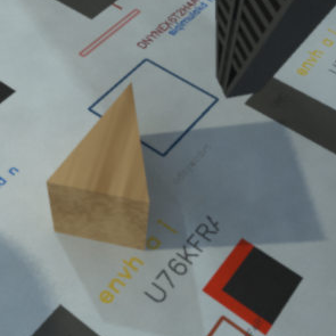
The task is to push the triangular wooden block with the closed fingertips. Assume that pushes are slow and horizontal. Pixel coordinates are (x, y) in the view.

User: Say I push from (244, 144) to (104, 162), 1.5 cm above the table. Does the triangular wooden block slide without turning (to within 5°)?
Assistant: No
